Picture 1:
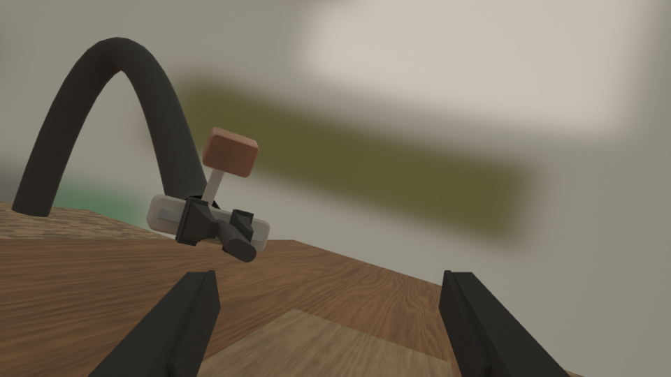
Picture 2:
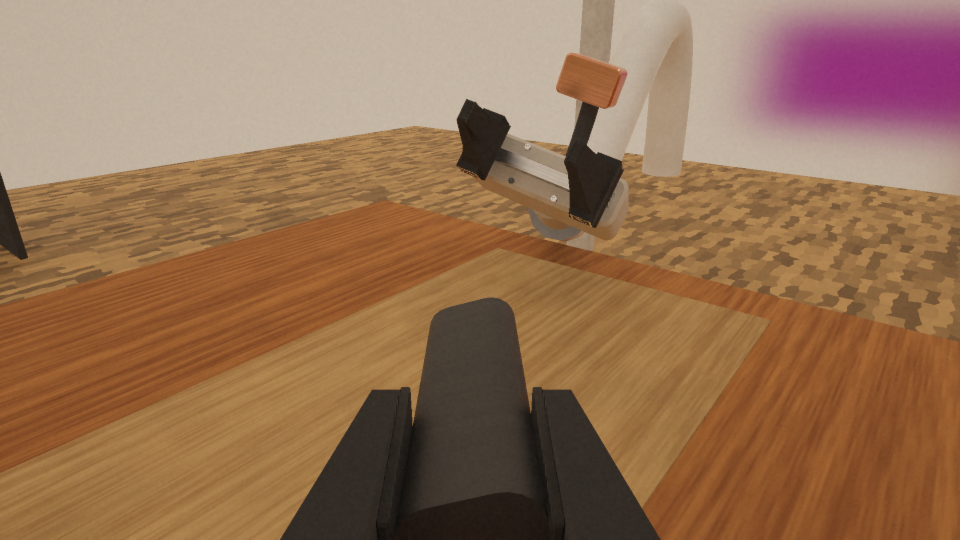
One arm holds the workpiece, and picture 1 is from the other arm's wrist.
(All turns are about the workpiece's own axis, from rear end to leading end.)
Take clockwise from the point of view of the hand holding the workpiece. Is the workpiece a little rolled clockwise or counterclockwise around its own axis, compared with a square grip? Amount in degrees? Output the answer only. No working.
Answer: 15° counterclockwise
